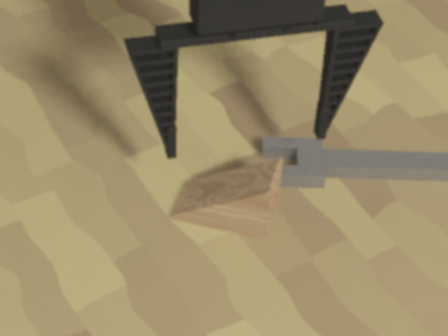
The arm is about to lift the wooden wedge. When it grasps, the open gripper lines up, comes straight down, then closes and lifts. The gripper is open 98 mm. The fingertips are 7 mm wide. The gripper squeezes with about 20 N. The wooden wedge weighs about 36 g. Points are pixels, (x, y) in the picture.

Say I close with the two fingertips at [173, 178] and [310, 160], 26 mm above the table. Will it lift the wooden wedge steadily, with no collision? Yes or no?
No
